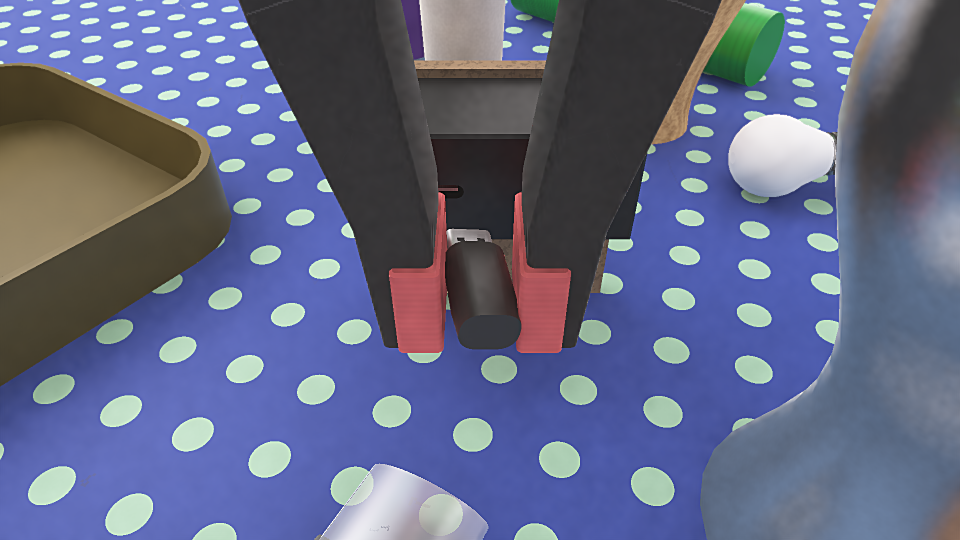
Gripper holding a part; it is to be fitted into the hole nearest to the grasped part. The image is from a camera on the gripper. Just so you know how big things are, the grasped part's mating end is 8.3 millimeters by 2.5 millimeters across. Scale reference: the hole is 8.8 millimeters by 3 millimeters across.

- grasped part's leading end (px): (467, 234)
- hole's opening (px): (440, 191)
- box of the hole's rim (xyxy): [417, 185, 463, 198]
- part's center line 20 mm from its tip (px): (485, 310)
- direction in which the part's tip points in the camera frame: [-0.15, -0.65, 0.75]
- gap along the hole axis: 9.4 mm
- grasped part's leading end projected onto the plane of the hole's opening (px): (468, 203)

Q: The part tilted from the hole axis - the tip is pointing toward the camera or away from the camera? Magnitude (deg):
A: away, 1 degree

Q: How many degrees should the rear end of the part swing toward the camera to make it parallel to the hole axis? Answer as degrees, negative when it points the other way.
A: -1

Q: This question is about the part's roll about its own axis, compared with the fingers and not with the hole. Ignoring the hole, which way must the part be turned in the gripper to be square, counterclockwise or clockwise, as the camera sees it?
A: It must be turned counterclockwise in the gripper.

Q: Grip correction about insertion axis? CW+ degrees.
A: -9°

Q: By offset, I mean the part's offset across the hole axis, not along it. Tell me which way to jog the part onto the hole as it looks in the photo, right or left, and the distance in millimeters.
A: Left, 5.4 millimeters

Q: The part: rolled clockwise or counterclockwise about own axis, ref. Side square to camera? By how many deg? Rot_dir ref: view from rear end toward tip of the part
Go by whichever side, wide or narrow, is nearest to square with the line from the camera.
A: clockwise, 19 degrees

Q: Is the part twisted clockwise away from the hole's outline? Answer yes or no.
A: Yes

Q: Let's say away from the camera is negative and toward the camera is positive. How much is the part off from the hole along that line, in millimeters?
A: -2.4 mm

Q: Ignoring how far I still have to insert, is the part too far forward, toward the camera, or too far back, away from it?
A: It's too far back.
